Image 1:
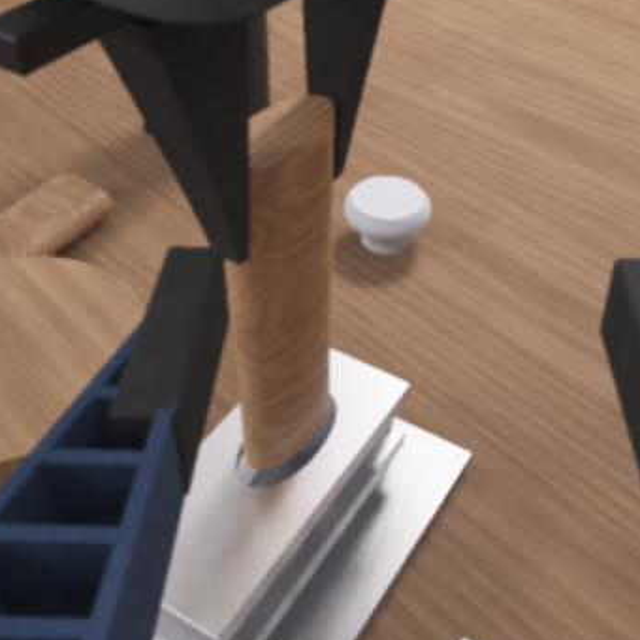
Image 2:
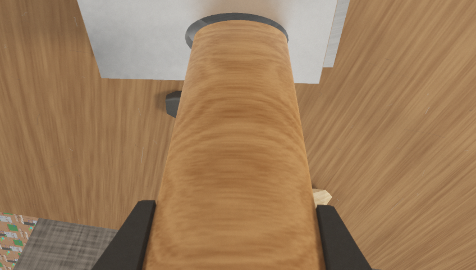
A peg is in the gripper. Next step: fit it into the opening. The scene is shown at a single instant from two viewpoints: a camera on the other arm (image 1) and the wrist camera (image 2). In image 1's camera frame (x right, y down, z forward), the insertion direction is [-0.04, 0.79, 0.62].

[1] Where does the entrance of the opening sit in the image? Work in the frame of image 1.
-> [288, 435]

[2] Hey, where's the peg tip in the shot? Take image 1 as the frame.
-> [288, 424]

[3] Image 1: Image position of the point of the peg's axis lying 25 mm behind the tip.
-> [286, 363]

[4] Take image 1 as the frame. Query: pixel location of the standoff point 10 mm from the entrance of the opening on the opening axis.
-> [287, 412]

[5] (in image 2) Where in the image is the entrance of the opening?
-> [236, 39]

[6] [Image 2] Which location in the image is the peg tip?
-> [240, 40]

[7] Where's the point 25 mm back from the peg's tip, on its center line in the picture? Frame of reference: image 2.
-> [239, 78]

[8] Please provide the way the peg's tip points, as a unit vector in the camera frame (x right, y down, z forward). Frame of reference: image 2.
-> [0.02, -0.70, 0.71]

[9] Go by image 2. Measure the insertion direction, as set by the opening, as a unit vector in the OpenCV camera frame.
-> [0.02, -0.70, 0.72]

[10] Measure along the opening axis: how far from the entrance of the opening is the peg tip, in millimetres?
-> 2.7 mm

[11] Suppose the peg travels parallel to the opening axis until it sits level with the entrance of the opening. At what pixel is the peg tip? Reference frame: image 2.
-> [240, 37]

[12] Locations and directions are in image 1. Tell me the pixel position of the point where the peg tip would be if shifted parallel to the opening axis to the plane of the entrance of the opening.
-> [288, 430]

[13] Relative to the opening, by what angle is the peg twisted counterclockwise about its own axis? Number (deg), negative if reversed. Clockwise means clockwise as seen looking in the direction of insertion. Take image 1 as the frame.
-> 0

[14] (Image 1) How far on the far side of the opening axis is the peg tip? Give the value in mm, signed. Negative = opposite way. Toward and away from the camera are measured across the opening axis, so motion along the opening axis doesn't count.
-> 1.7

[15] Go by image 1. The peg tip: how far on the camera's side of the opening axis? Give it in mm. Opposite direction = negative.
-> -1.7

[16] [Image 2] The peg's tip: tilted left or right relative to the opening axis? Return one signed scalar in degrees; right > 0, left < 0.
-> 0
